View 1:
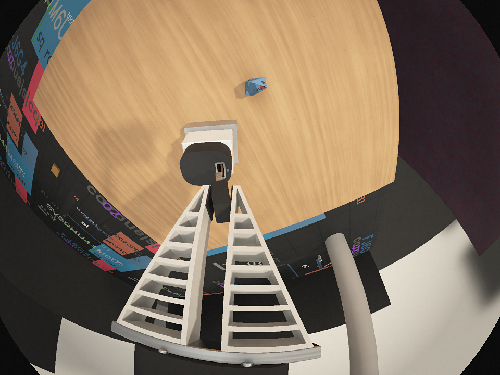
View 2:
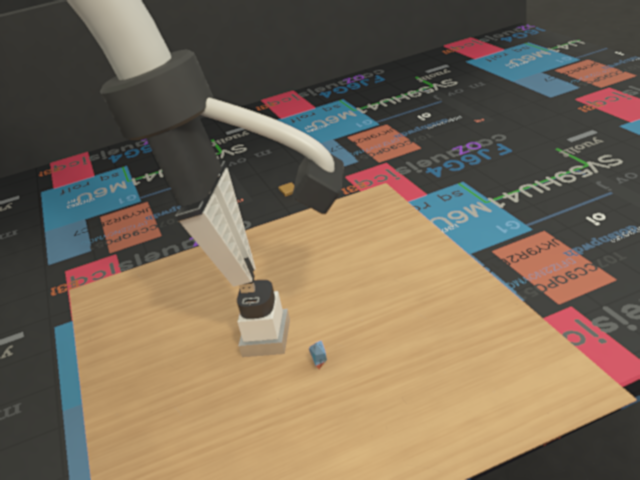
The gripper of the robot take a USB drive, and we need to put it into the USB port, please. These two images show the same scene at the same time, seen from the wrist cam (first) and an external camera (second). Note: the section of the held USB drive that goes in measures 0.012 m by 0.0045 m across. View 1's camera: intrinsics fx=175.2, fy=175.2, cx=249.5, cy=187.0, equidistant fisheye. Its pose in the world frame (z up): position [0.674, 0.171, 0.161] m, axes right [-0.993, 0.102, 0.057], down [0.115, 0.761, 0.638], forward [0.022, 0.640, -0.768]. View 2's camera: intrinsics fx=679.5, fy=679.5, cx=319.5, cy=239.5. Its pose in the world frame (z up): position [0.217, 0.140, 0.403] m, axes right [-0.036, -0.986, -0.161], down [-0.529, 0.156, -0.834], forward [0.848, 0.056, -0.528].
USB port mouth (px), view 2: (250, 300)
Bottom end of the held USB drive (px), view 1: (219, 179)
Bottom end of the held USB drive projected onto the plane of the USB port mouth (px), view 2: (251, 300)
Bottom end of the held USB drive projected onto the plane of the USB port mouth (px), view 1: (220, 170)
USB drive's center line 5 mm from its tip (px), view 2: (246, 286)
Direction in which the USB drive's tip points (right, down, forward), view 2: [0.16, 0.76, 0.63]
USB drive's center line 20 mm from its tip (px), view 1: (221, 198)
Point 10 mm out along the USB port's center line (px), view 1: (219, 178)
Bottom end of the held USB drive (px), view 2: (248, 290)
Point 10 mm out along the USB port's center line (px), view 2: (248, 291)
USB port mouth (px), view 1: (220, 170)
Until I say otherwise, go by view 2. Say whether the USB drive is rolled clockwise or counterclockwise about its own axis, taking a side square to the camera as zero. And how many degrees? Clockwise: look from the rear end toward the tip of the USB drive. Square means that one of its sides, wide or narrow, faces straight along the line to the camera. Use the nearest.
Can't tell exactly from this view: probably between 40 deg clockwise and 10 deg clockwise. I'd look again from closer, or from another side.
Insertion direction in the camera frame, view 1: [-0.06, -0.64, 0.77]
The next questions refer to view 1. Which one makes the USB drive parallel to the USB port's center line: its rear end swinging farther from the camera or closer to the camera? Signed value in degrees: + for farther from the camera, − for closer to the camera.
+2
